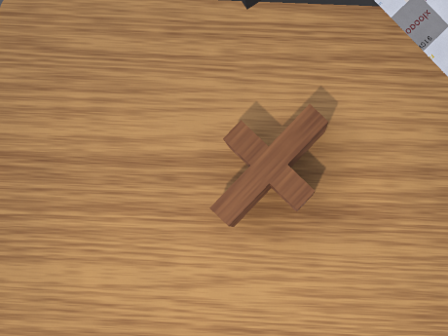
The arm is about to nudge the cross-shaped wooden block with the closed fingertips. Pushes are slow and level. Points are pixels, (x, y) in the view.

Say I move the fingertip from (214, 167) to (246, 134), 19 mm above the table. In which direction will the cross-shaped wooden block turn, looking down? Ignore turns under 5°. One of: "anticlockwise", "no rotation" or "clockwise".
clockwise
